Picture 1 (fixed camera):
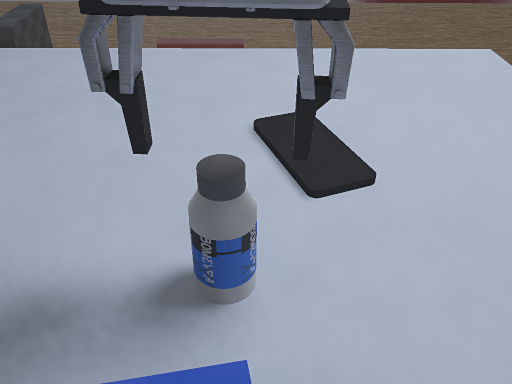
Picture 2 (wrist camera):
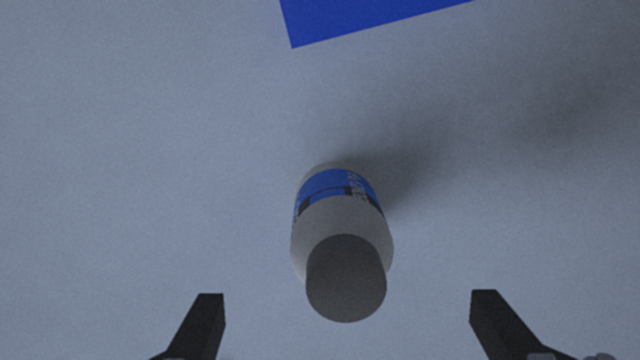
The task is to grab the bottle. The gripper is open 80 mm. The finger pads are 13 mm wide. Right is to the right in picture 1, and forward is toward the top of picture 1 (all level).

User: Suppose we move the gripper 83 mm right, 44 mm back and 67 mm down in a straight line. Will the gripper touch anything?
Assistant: Yes.
